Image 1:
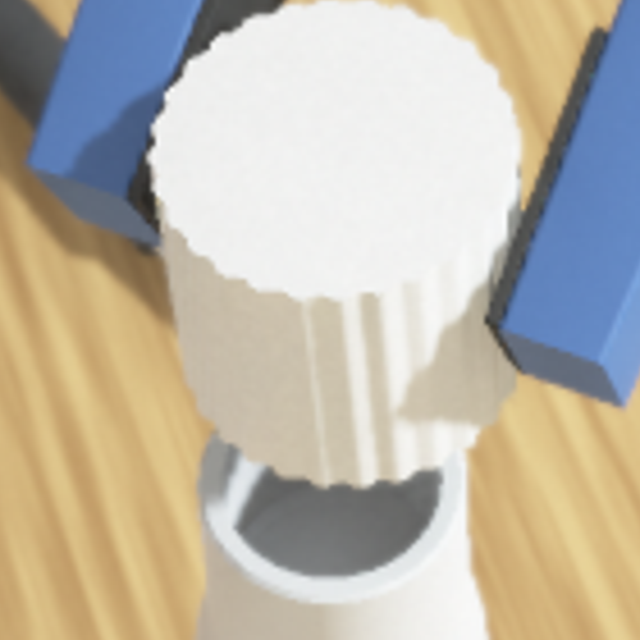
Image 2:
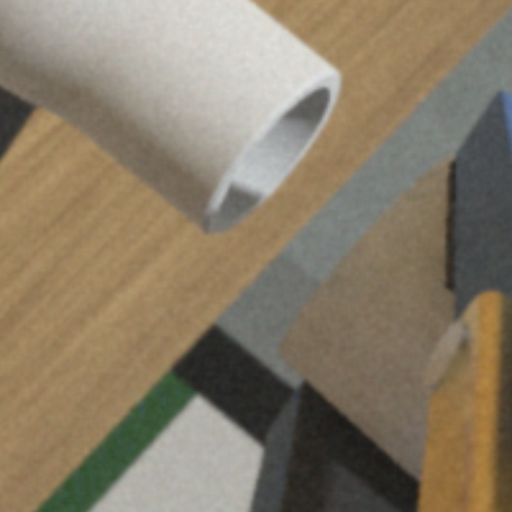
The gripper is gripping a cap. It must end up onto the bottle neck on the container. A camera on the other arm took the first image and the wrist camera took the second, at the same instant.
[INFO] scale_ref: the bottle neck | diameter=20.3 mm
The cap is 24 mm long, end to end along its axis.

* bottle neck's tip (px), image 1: (332, 479)
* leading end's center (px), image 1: (354, 337)
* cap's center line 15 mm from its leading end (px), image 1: (342, 221)
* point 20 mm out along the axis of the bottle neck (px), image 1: (324, 341)
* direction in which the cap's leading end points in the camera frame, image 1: [0.02, 0.63, 0.78]
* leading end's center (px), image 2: (370, 254)
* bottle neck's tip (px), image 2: (275, 155)
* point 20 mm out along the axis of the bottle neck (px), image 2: (435, 284)
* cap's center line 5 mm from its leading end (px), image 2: (410, 290)
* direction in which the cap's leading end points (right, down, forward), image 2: [-0.75, -0.66, 0.06]
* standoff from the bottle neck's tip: 1.39 cm
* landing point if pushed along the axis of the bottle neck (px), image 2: (256, 162)
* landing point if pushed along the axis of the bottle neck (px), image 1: (358, 432)
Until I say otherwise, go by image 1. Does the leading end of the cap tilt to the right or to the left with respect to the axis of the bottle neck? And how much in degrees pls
right, 2°
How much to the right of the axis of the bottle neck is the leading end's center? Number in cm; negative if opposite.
0.22
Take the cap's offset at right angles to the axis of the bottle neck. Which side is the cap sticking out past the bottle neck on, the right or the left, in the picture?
right
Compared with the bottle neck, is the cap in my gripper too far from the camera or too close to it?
It's too far from the camera.
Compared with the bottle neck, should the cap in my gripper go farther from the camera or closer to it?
It should go closer to the camera.
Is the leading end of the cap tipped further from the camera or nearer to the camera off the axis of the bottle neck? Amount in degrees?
nearer, 2°
